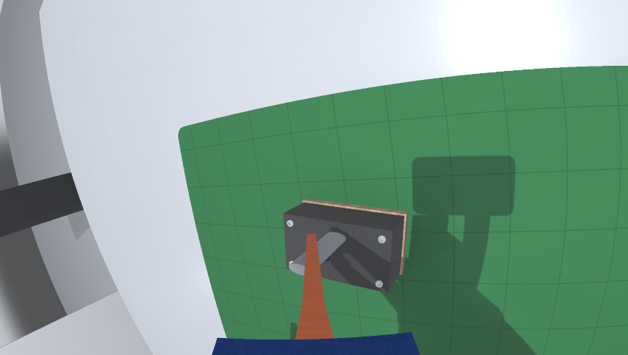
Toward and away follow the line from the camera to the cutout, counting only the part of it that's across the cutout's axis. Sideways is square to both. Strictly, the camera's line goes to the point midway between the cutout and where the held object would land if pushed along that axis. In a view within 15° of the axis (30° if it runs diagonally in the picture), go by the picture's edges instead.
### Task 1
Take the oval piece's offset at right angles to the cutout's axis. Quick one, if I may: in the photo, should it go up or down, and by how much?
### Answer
Down, 3.3 mm
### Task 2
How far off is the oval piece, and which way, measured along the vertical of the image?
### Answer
3.3 mm toward the top
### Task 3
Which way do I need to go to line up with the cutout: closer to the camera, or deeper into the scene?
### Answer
Deeper into the scene.
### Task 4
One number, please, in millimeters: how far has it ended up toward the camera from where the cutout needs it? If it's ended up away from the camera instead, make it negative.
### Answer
+22.4 mm
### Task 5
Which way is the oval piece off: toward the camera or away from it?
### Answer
Toward the camera, 22.4 mm.
